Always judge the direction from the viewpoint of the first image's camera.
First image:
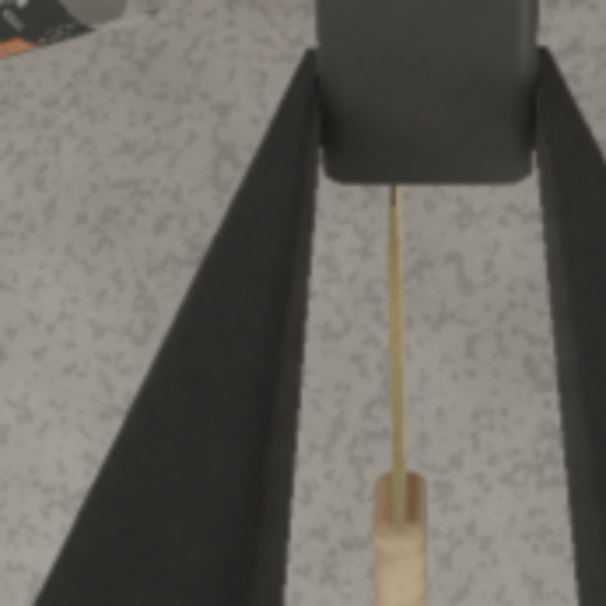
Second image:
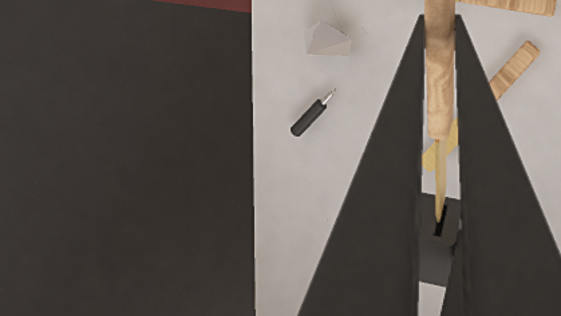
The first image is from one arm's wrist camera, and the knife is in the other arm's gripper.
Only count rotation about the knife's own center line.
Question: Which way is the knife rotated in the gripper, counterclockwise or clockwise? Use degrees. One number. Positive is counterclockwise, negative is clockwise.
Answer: +12
